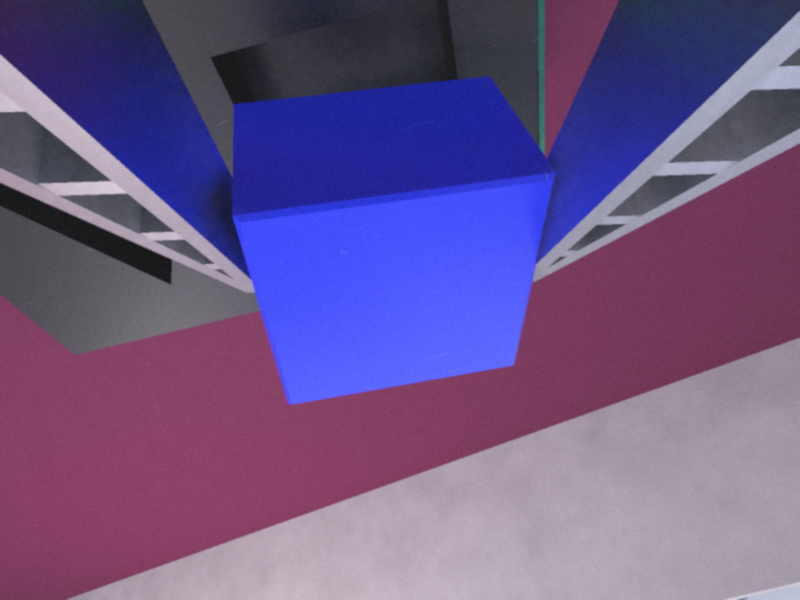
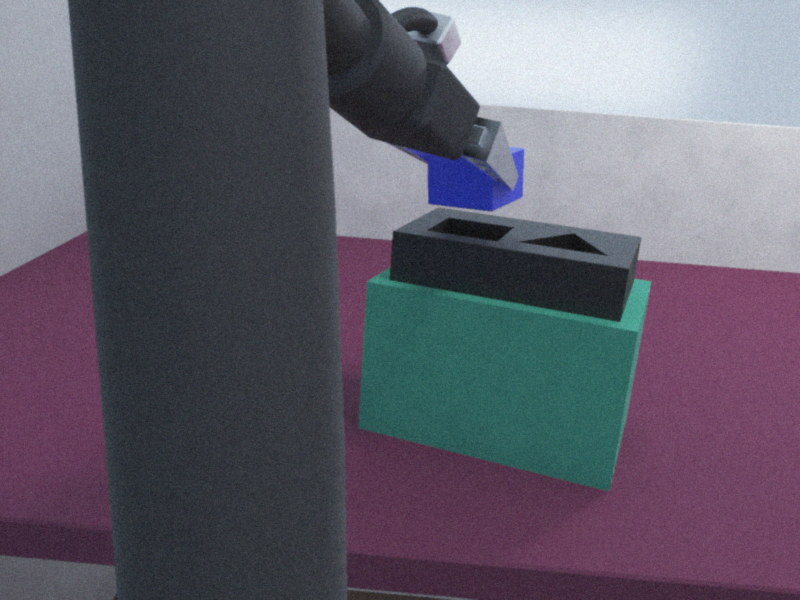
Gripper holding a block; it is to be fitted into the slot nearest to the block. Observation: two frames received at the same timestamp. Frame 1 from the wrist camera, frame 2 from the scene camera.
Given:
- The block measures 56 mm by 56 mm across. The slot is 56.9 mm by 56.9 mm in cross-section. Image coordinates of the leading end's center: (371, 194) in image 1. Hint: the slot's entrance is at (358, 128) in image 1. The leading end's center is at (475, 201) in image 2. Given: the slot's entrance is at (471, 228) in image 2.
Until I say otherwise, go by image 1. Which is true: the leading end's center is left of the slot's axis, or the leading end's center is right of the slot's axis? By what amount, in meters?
0.001 m right
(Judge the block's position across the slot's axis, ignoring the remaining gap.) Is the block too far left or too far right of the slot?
right
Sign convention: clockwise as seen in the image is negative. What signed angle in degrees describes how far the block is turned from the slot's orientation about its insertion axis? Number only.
-11.3
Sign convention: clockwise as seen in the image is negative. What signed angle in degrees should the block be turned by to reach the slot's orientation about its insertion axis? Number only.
11.3
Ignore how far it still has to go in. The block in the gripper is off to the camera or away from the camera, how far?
Away from the camera, 5 mm.
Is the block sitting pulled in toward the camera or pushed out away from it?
Pushed out away from the camera, 5 mm.
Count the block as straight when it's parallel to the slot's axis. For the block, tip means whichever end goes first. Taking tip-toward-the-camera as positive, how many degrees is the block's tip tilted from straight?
-3.5 degrees
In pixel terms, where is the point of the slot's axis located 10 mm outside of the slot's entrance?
(361, 150)
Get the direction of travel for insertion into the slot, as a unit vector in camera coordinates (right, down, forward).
[-0.13, -0.76, 0.63]
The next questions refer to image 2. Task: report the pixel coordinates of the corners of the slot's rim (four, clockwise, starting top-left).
(426, 230), (448, 217), (514, 227), (497, 241)
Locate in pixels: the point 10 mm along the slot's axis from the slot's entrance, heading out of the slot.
(472, 216)
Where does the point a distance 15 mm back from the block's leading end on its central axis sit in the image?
(476, 182)
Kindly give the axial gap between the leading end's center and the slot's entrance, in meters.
0.022
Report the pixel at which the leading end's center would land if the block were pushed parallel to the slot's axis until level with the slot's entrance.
(473, 227)
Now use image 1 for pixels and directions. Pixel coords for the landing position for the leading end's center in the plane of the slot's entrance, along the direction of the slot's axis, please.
(363, 144)
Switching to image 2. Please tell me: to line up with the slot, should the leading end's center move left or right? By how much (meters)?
0.001 m left
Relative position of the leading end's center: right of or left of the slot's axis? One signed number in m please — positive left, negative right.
-0.001
